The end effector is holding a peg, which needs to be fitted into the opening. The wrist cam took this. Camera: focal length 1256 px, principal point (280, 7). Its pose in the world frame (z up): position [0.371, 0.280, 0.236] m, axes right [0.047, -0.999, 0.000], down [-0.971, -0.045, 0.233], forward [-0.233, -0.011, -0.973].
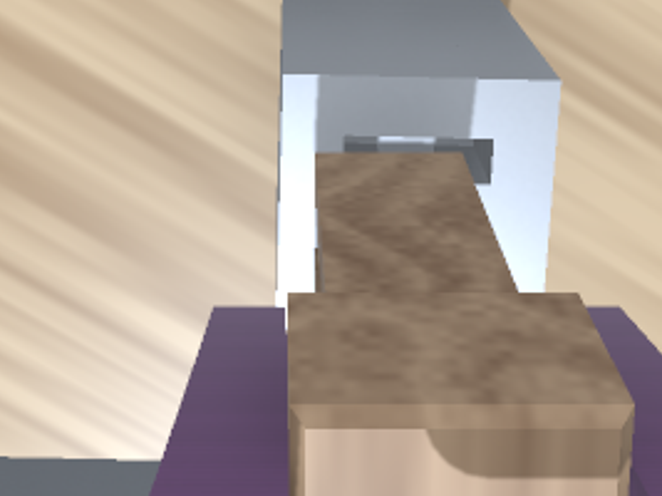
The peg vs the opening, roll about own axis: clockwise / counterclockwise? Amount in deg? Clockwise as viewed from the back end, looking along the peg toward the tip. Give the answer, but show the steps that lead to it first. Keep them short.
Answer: Across its tip, its midline runs from (322, 218) to (450, 218)
Matched to the opening, that would run from (322, 216) to (450, 219)
So it's rolled about 1° counterclockwise
Answer: Counterclockwise, 1 degree
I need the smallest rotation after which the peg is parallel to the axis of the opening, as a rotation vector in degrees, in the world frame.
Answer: [0, 0, 0]
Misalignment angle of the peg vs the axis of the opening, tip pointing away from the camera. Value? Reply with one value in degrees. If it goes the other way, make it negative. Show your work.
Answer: If it were straight, the peg would be seen about 23° from end-on
It's seen about 23° from end-on
Its back end leans 23 - 23 = 0°
Answer: 0
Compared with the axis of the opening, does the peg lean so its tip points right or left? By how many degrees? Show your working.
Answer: Tip at (386, 218)
30 mm back along its center line: (416, 365)
If it were straight, that would be at (416, 365)
The difference has a component of 0.0 px right
At about 12.44 px/mm, that's 0.0 / 12.44 = 0.0 mm
Its back end leans asin(0.0 / 30) = 0° that way
Answer: 0 degrees
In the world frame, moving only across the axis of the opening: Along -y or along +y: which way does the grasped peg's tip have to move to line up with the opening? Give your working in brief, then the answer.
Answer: Move right ≈ 3.2 mm, along [0.28, -0.96, 0.00]
Move farther from the camera ≈ 0.3 mm, along [-0.96, -0.28, 0.00]
y: 3.2 × -0.96 + 0.3 × -0.28 = -3.2 mm
Answer: -y
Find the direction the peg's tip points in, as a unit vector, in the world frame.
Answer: [0.00, 0.00, -1.00]
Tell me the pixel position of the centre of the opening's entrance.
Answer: (415, 207)
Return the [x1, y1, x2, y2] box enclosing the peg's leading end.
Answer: [321, 157, 452, 277]
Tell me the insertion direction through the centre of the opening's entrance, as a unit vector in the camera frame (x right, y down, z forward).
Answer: [0.00, -0.23, 0.97]
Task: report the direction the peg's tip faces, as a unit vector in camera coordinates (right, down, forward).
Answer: [0.00, -0.23, 0.97]
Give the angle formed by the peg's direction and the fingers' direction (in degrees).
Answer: 0 degrees
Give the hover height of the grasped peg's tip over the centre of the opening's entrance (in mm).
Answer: 1.8 mm
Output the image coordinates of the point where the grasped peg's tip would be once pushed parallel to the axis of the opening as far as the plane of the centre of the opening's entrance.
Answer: (384, 211)
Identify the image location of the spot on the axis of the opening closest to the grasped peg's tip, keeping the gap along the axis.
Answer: (416, 214)
